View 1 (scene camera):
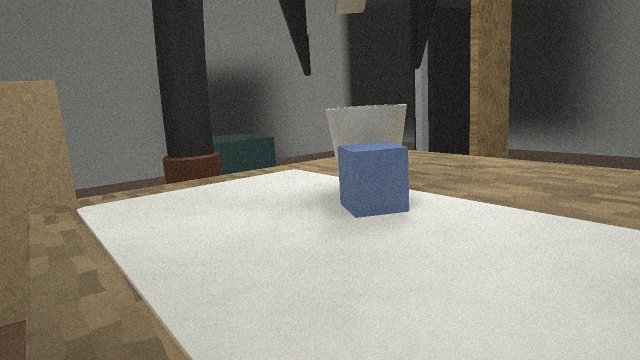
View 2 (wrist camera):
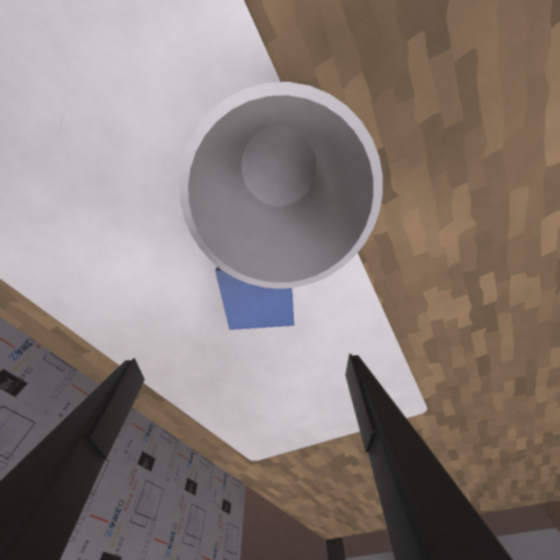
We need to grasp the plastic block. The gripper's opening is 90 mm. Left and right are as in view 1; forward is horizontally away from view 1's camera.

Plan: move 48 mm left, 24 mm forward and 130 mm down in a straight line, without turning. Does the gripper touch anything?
Yes
